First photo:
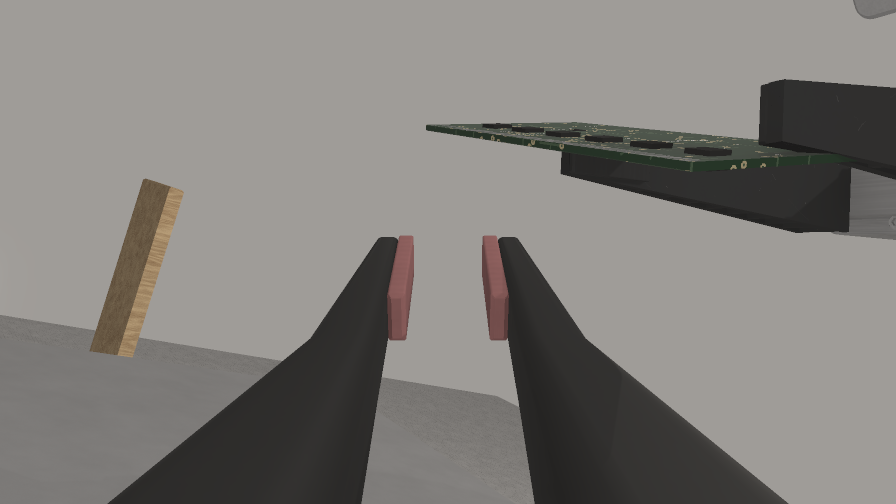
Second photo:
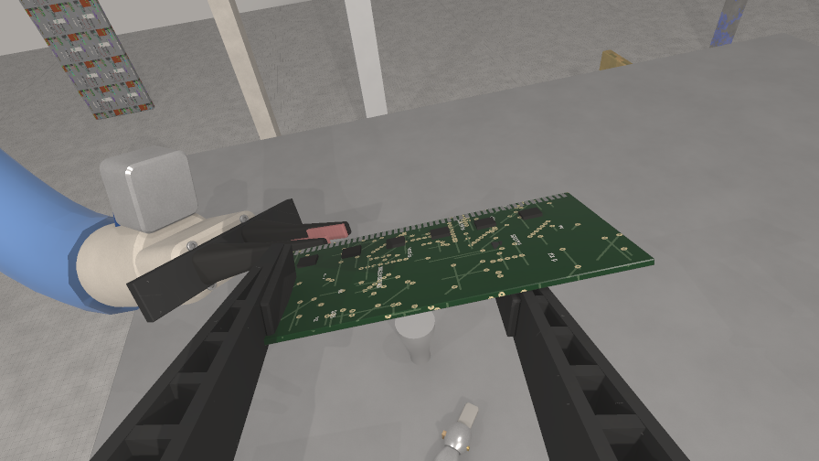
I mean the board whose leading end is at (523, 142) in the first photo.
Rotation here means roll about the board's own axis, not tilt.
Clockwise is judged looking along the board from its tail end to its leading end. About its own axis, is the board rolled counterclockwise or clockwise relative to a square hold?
counterclockwise
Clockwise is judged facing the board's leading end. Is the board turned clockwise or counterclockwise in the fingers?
clockwise
